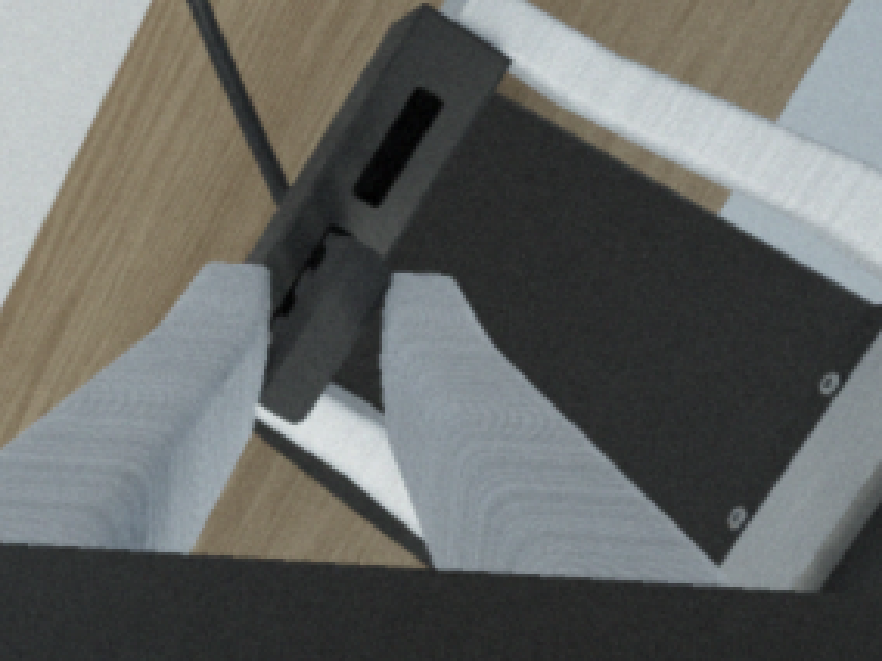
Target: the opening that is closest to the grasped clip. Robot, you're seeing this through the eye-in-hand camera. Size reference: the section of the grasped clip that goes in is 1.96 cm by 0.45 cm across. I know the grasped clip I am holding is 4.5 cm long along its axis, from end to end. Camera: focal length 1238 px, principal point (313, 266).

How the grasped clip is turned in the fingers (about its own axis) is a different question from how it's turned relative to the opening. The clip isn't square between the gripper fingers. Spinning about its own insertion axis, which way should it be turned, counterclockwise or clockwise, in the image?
counterclockwise
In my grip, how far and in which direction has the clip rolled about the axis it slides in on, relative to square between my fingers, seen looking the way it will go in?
29° clockwise
